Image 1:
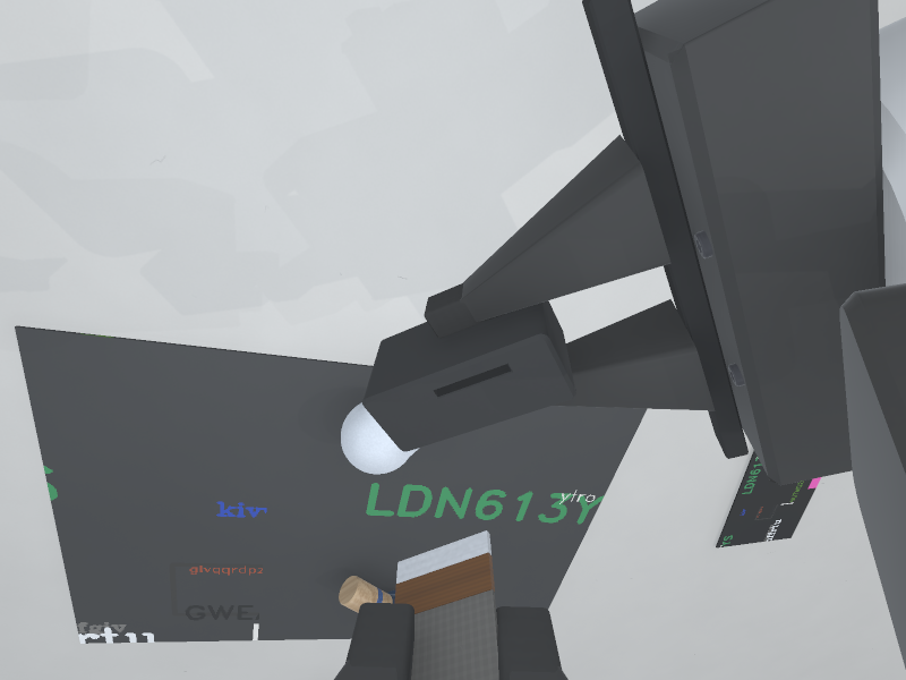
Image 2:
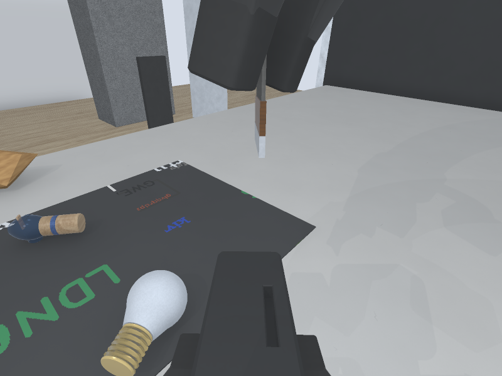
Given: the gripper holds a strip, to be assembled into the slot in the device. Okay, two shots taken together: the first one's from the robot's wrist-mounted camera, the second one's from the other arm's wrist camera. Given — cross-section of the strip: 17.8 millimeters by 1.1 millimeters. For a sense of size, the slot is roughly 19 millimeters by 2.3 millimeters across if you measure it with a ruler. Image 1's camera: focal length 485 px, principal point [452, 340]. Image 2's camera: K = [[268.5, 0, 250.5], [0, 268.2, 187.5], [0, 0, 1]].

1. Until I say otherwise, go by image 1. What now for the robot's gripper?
Swing the strip's rear end 4.5° left and 2.4° away from the camera, pivoting on its leading end. Shift the strip 4 mm right and 6 mm towards the camera. Then slide it straight in.
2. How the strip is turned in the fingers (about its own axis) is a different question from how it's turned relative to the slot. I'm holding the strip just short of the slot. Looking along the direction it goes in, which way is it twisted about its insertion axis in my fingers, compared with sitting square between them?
Counterclockwise
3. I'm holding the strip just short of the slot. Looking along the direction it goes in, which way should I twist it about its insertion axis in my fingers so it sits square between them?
Clockwise
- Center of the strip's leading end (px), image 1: [442, 548]
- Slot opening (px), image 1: [471, 381]
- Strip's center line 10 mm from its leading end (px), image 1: [442, 606]
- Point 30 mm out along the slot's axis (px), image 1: [466, 492]
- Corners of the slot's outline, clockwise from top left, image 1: [432, 391], [507, 364], [511, 371], [437, 397]
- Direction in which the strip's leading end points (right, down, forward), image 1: [-0.02, -0.56, 0.83]
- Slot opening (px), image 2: [270, 311]
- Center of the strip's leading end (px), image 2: [259, 146]
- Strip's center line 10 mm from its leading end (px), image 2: [260, 97]
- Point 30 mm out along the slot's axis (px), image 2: [275, 189]
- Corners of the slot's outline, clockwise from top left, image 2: [263, 285], [272, 285], [279, 345], [267, 345]
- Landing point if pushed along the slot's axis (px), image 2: [255, 294]
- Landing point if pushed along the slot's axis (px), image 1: [455, 399]
